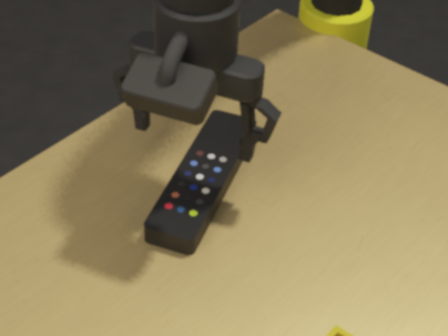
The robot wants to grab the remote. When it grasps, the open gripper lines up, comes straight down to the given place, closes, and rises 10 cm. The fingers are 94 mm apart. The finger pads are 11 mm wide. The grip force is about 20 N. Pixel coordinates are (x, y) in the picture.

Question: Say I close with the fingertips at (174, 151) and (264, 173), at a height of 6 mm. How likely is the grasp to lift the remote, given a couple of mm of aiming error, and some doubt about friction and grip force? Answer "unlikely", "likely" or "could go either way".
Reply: likely
